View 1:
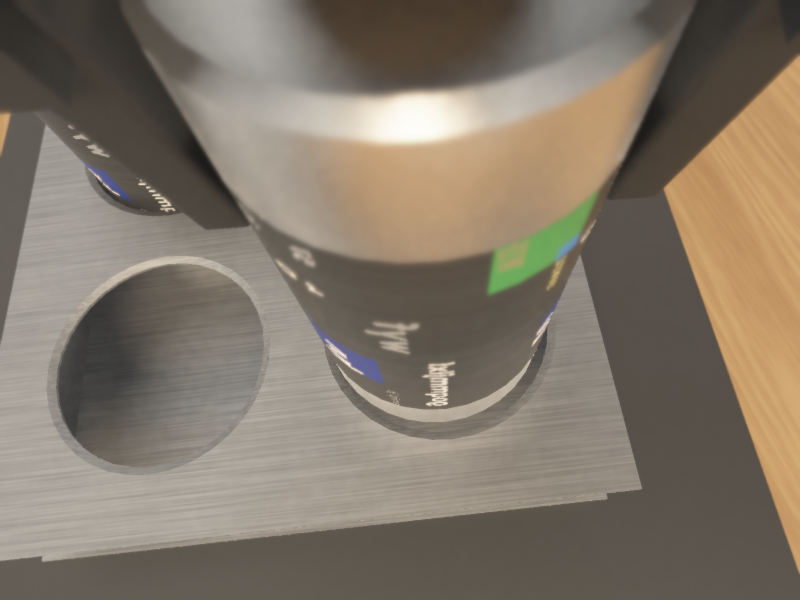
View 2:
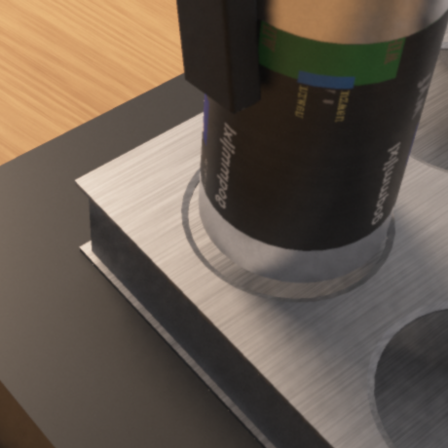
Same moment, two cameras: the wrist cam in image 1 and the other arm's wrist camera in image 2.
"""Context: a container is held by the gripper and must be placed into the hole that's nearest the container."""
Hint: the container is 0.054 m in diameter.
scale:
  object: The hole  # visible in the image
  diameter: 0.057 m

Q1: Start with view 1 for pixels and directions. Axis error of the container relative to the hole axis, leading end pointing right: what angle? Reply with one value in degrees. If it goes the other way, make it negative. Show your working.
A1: Leading end at [432, 319]
50 mm back along its center line: [425, 216]
If it were straight, that would be at [423, 217]
The difference has a component of 1.9 px right
At about 5.61 px/mm, that's 1.9 / 5.61 = 0.3 mm
Its back end leans asin(0.3 / 50) = 0° that way
So: 0
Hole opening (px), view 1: [437, 321]
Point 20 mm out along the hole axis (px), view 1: [435, 290]
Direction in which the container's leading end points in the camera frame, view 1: [0.08, 0.40, 0.91]
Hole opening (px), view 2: [288, 215]
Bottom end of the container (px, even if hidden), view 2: [293, 210]
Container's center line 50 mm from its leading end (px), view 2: [316, 78]
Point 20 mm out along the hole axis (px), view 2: [297, 166]
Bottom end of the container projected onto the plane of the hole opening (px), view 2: [292, 213]
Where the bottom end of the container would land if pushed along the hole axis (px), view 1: [432, 321]
